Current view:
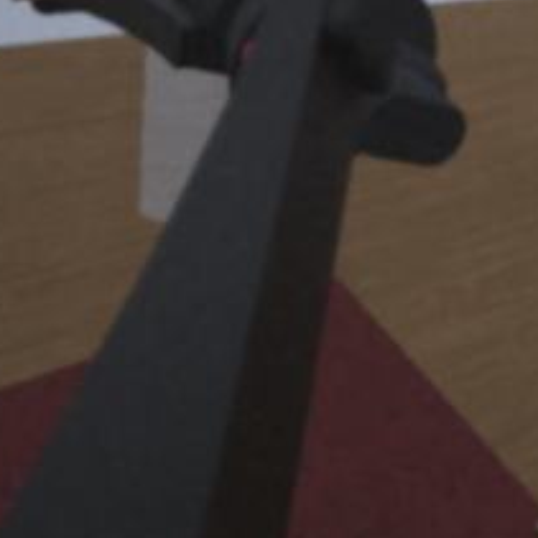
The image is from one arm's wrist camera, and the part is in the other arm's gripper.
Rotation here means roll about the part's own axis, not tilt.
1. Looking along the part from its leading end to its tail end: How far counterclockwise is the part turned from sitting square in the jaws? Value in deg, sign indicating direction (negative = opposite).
-20.8
